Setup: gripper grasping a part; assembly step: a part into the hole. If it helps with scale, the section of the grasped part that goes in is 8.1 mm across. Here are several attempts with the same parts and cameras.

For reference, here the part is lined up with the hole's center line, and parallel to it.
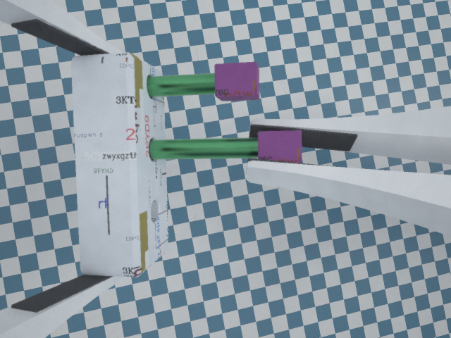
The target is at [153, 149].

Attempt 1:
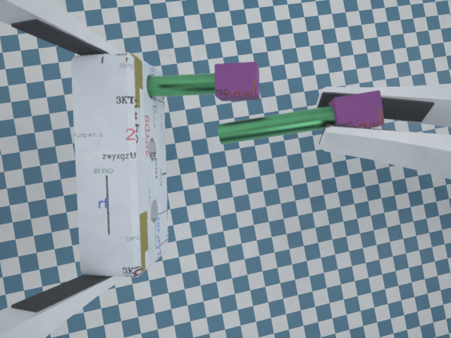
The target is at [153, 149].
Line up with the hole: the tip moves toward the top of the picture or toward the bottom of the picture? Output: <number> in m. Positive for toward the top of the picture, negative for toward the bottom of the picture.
-0.006

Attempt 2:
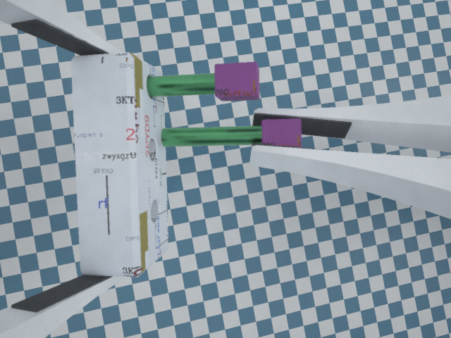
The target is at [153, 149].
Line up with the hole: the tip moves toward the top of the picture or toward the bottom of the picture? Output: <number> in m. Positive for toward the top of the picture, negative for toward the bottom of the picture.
-0.005
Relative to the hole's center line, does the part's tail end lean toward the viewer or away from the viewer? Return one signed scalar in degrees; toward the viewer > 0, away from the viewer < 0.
-3

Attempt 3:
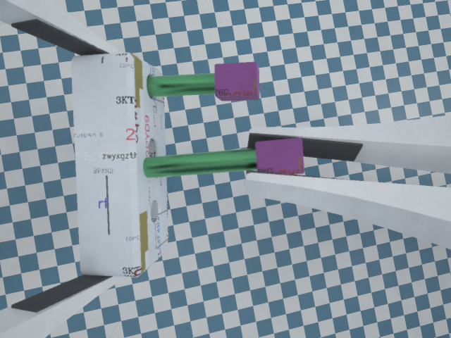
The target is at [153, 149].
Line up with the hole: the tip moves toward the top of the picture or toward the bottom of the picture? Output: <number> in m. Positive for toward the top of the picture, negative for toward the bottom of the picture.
0.007
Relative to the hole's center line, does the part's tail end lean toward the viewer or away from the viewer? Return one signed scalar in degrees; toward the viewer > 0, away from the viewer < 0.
1

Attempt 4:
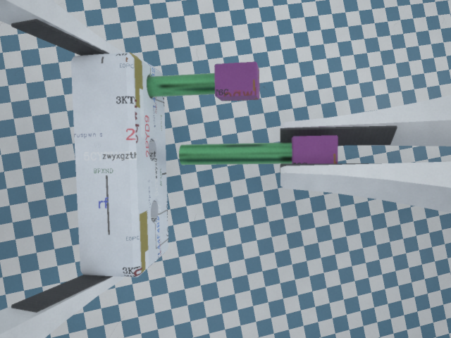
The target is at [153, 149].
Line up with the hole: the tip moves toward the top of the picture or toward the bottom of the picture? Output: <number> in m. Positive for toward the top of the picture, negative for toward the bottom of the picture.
0.002
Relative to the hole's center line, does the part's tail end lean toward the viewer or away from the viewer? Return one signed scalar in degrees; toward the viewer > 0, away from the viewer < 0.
0

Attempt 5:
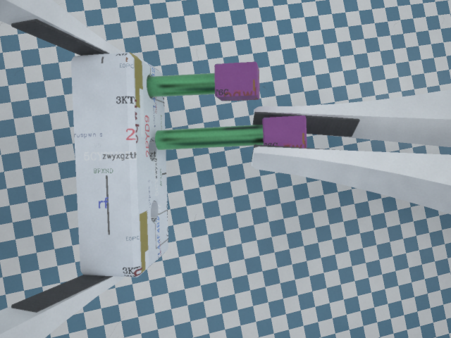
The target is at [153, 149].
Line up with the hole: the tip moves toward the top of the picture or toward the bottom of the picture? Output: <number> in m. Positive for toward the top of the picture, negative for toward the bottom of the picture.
-0.004
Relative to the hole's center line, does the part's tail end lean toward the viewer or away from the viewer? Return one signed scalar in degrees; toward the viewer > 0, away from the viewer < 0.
-1

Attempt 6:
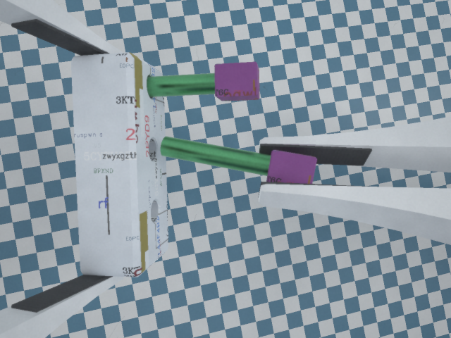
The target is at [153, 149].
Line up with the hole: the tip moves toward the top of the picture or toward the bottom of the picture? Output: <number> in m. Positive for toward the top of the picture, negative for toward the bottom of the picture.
-0.001
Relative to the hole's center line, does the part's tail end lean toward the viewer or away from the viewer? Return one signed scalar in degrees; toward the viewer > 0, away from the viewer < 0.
3

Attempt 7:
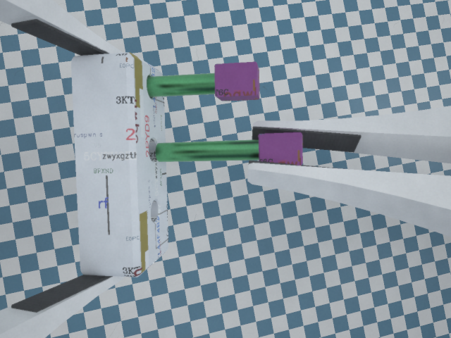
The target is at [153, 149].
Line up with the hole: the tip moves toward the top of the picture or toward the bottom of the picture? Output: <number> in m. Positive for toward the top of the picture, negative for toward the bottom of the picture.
0.001
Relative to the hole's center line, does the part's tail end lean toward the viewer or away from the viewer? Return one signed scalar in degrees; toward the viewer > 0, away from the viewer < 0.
4
